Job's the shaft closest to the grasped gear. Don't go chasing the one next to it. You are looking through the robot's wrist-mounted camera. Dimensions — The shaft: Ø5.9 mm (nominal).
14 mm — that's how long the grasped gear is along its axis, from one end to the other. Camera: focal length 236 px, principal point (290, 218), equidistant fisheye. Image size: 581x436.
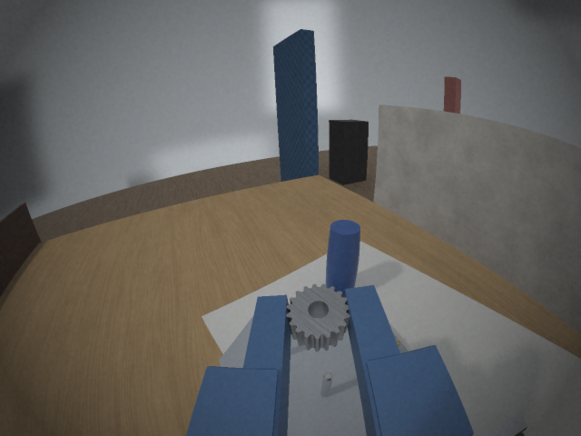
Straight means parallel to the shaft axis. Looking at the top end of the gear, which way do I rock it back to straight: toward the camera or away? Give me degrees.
Away from the camera, 12°
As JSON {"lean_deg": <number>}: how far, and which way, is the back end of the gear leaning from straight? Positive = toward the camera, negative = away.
{"lean_deg": 12}
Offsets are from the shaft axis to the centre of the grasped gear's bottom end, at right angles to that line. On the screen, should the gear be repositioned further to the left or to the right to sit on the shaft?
It should be repositioned further to the right.
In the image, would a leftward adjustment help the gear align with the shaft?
No
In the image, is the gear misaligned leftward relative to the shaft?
Yes
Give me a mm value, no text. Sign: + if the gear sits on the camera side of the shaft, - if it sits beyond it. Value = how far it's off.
3
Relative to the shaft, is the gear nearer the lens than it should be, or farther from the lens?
Nearer
